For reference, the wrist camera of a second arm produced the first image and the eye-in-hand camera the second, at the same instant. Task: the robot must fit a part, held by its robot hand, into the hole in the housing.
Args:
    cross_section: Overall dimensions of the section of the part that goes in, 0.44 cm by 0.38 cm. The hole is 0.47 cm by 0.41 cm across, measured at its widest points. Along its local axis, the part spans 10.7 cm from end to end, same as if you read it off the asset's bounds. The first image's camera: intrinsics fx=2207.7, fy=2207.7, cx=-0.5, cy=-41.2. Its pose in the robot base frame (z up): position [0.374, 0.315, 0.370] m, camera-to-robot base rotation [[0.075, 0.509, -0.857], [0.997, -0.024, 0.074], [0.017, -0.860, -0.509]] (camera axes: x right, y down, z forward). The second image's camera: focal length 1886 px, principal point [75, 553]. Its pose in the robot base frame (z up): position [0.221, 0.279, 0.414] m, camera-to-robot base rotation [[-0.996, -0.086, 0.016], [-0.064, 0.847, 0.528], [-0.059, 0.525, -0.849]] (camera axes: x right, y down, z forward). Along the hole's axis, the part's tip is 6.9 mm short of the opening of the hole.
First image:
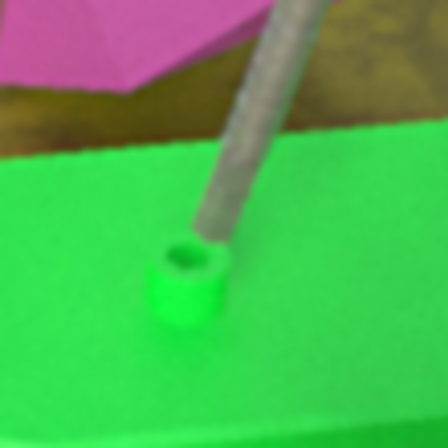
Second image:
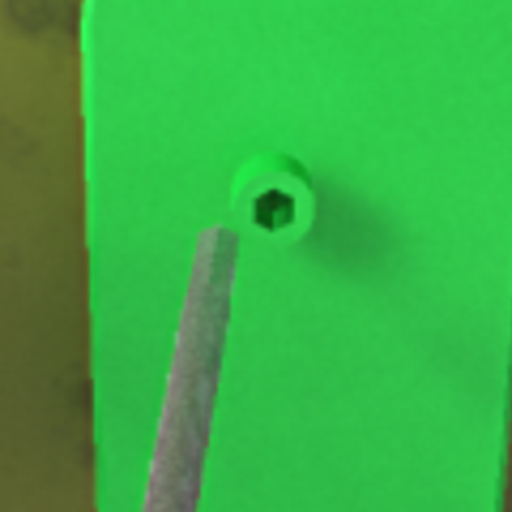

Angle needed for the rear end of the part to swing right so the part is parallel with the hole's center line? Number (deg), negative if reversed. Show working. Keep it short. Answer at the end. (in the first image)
Leading end at [212, 232]
20 mm back along its center line: [277, 66]
If it were straight, that would be at [227, 51]
The difference has a component of 51.5 px right
At about 11.46 px/mm, that's 51.5 / 11.46 = 4.5 mm
Its rear end leans asin(4.5 / 20) = 13° that way, so its leading end points left
Answer: -13

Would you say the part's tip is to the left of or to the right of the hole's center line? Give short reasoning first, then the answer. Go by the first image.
Leading end at [212, 232], hole at [188, 256]
Gap along the axis ≈ 6.9 mm
Pushed straight in, it lands at [207, 291]
Its miss has a component of 21.4 px right
Scale that way ≈ 10.55 px/mm
Offset = 21.4 / 10.55 = 2.0 mm
Answer: right

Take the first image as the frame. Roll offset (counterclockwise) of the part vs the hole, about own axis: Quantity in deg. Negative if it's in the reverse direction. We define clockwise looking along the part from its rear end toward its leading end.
-2

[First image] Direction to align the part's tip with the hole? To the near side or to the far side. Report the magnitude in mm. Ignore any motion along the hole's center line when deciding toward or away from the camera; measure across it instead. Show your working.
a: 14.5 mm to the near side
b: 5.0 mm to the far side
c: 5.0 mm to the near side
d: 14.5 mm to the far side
The first image: leading end at [212, 232], hole at [188, 256]
The second image: leading end at [219, 242], hole at [273, 210]
Let g be the gap along the axis, d the offset away from the first image's camera, and s the offset to the right in the first image
s ≈ 2.0 mm
In the first image it looks 2.3 mm out along the axis: 0.79 g + 0.62 d = 2.3
In the second image it looks -5.4 mm across the axis (right is positive): 0.92 d - 0.39 s = -5.4
Solving: g = 6.9 mm, d = -5.0 mm
Answer: b
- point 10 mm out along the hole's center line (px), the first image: [195, 171]
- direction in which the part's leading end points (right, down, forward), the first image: [-0.23, 0.80, 0.56]
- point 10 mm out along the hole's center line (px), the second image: [277, 249]
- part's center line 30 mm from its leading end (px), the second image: [182, 444]
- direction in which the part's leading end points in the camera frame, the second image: [0.16, -0.68, 0.71]
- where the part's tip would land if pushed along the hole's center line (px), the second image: [218, 214]

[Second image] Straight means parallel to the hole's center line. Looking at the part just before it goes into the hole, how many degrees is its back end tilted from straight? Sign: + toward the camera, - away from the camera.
-11°

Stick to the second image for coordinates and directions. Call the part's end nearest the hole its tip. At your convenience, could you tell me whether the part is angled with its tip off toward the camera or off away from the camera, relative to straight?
Toward
